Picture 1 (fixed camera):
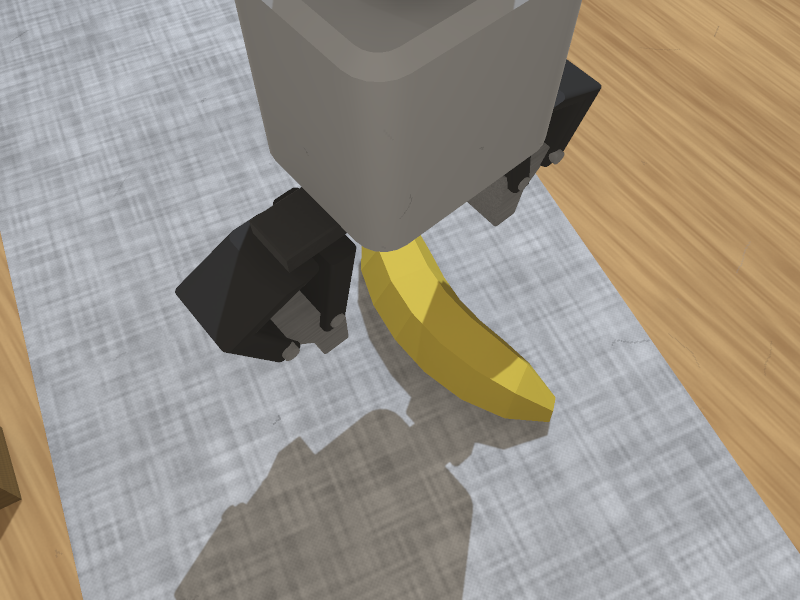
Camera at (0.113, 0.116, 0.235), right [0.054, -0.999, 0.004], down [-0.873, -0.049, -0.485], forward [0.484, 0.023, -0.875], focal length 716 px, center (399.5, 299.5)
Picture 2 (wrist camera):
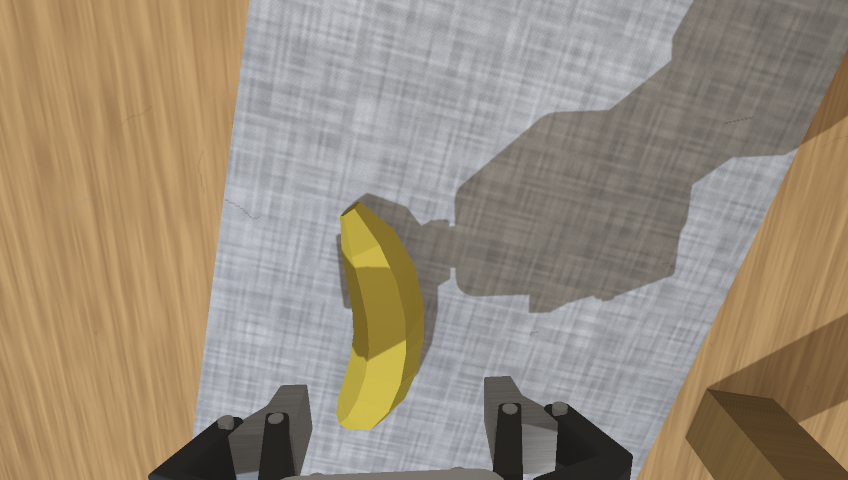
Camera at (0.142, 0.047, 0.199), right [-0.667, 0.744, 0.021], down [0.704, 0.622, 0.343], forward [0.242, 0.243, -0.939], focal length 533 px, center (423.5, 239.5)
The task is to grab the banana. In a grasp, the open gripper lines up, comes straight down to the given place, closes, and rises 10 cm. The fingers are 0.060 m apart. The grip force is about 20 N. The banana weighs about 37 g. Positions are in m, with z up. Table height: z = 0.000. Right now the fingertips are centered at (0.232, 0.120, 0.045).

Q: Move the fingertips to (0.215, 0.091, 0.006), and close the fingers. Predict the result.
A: It's held firmly, and lifts cleanly.
